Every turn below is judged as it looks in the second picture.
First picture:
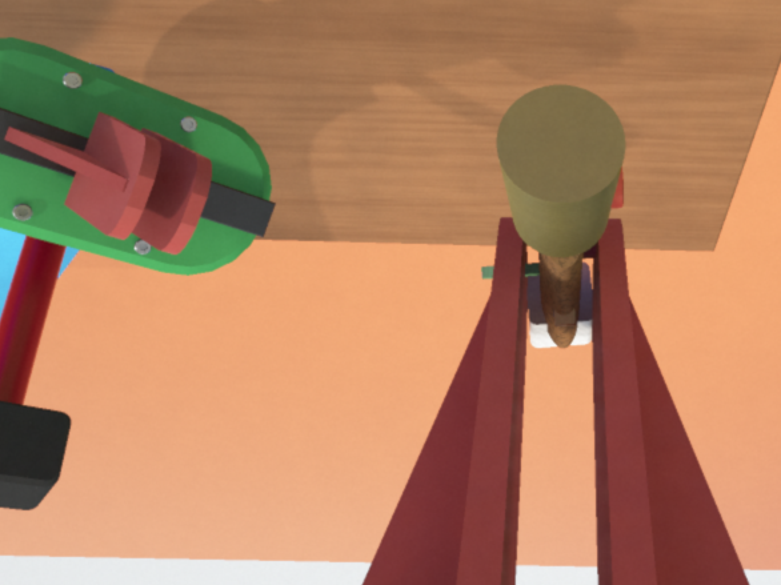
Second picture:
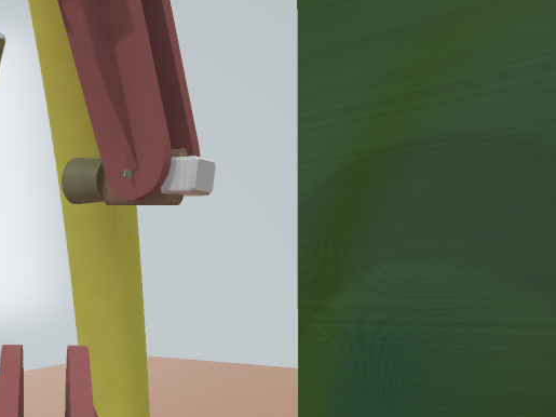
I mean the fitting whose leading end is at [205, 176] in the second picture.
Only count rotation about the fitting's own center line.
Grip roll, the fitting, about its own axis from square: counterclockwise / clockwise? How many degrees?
5° clockwise
